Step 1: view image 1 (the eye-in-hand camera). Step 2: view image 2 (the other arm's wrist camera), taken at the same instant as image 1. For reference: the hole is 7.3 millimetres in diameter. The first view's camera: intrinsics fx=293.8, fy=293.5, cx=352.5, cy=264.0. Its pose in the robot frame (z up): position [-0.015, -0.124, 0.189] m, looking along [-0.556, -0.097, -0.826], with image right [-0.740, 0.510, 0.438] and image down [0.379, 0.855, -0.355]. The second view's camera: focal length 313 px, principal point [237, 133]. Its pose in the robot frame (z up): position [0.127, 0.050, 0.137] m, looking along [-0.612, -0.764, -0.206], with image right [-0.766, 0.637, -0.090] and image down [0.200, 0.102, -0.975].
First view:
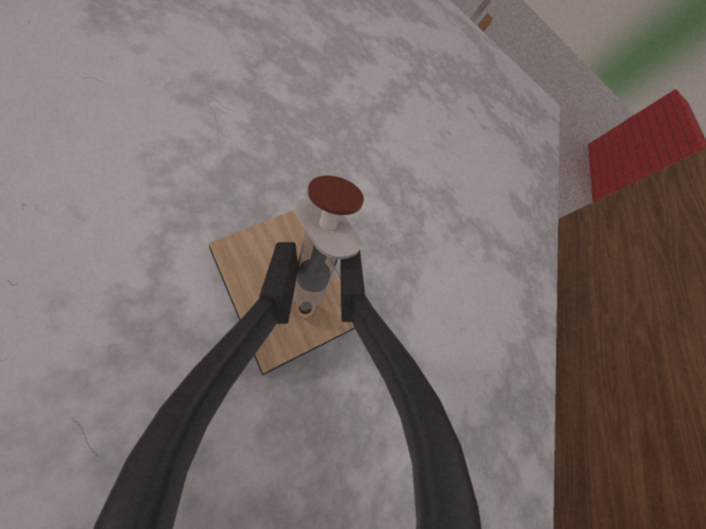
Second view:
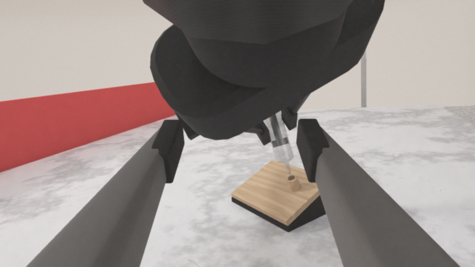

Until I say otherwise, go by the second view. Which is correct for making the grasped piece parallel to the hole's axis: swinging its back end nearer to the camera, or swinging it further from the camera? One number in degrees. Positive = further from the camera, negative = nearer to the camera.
-28
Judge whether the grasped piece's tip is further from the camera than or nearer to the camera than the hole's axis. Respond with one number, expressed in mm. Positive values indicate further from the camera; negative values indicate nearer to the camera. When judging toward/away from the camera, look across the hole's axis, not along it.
-0.5
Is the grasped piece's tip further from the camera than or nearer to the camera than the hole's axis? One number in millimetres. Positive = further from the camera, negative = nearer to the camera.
-0.5
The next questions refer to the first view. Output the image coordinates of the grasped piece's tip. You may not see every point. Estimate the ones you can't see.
[304, 307]
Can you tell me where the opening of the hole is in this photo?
[305, 307]
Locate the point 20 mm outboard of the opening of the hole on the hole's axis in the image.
[304, 304]
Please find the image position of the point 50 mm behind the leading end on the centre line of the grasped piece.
[322, 244]
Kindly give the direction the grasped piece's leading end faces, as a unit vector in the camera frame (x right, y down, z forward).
[-0.27, 0.63, 0.73]
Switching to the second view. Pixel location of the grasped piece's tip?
[289, 173]
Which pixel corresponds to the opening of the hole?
[291, 177]
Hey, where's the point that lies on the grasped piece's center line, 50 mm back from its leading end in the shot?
[273, 120]
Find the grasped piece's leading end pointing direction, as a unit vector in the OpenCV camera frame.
[0.27, 0.96, -0.08]
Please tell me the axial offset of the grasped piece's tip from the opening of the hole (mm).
5.7 mm
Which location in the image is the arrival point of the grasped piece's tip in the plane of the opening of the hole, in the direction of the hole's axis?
[291, 178]
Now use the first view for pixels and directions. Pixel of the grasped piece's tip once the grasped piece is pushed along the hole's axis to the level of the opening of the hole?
[304, 308]
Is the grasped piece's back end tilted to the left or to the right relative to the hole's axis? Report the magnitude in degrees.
Right, 9°
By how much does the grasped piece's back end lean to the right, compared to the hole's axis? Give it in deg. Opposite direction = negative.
9
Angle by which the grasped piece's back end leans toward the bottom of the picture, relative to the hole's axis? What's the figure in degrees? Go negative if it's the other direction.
-26
